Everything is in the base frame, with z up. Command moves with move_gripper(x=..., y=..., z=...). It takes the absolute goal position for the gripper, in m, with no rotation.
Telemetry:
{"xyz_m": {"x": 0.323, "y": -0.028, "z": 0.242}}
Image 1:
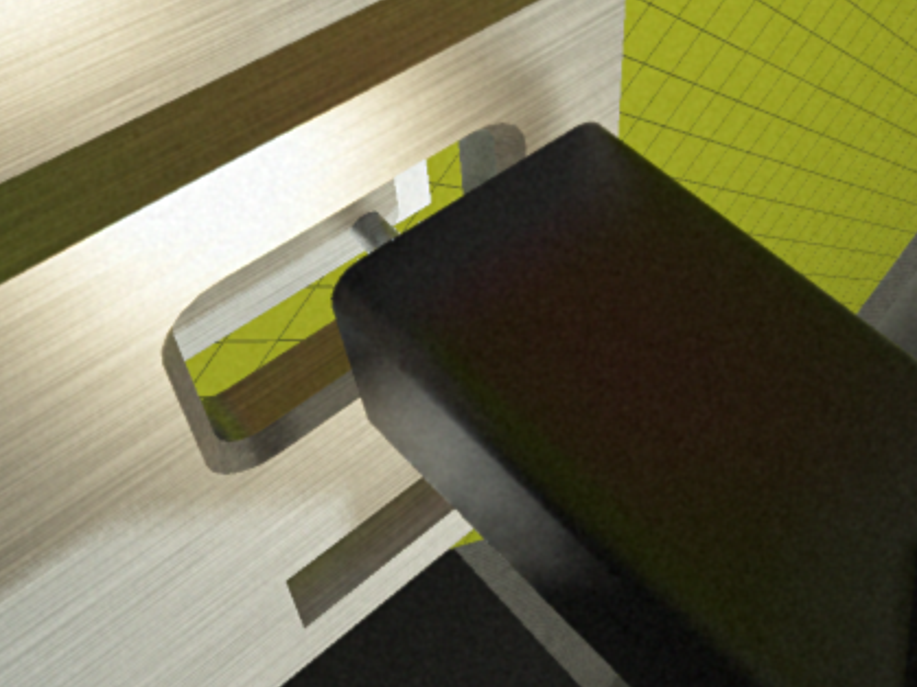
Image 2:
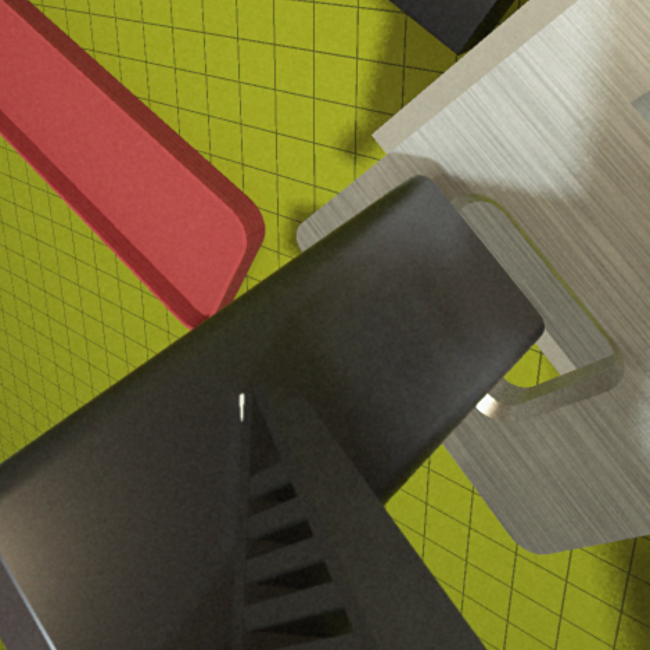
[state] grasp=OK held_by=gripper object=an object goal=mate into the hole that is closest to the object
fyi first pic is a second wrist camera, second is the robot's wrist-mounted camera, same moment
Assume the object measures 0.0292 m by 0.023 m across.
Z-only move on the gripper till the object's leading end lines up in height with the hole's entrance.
move_gripper(x=0.323, y=-0.028, z=0.238)
